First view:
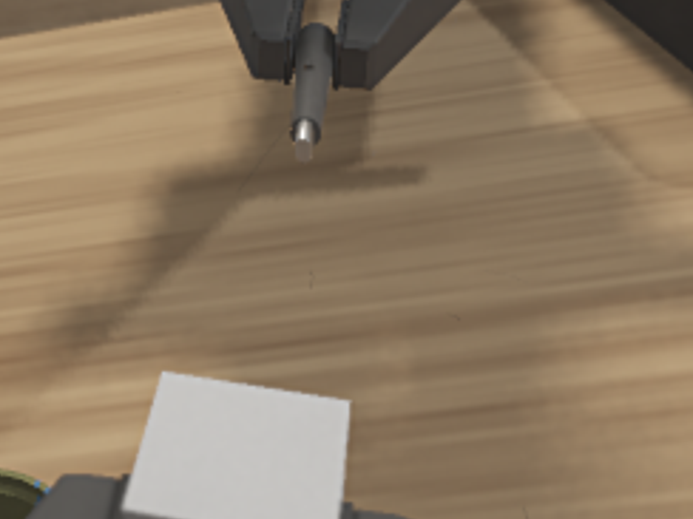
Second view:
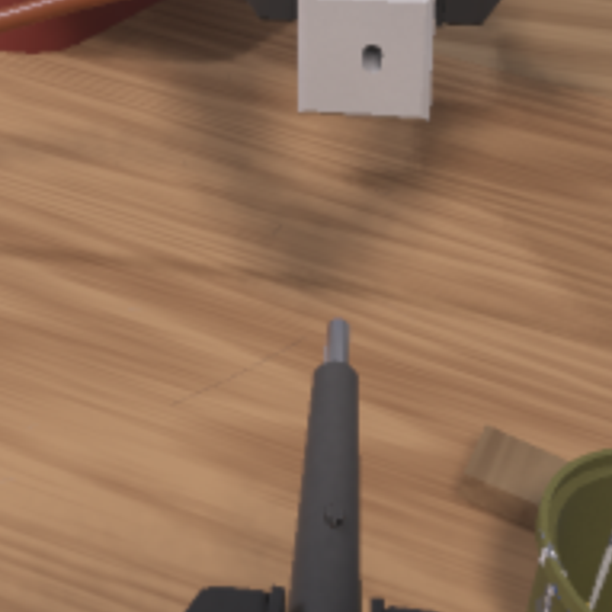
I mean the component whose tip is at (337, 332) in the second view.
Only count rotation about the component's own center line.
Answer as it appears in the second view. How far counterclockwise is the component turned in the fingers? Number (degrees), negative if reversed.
-9

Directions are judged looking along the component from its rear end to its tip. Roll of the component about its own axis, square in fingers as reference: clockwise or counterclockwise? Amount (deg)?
clockwise, 9°

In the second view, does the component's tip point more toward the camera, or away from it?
away
